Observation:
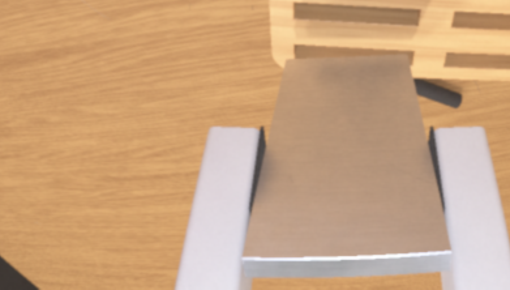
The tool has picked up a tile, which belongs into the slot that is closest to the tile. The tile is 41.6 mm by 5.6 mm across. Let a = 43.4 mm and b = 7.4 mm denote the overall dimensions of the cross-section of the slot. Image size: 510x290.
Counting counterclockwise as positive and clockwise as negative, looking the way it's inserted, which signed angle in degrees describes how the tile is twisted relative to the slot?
5.3°

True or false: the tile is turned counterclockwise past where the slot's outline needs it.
True

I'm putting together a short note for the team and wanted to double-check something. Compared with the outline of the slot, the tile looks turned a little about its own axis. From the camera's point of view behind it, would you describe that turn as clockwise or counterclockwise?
Counterclockwise

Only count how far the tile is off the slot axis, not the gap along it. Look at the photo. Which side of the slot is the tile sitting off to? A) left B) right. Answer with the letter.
A

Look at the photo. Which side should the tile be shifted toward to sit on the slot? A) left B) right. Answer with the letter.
B

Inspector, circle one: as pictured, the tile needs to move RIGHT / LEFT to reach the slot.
Right

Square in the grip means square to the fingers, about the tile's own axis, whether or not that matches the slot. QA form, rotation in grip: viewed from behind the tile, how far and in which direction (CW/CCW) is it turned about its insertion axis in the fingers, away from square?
2.7° CCW

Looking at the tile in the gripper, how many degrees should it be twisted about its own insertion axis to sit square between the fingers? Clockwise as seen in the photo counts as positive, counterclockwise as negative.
2.7°

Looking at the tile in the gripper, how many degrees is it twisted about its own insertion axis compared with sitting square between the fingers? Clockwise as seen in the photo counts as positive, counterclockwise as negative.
-2.7°

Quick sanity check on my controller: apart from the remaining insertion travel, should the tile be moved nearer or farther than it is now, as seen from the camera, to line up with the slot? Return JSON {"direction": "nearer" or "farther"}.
{"direction": "farther"}

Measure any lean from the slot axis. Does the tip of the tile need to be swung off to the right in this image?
Yes.

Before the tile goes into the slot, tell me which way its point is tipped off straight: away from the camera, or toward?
Away

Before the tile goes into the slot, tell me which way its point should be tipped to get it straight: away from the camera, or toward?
Toward

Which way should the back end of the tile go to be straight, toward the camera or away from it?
Away from the camera, by 18.8°.
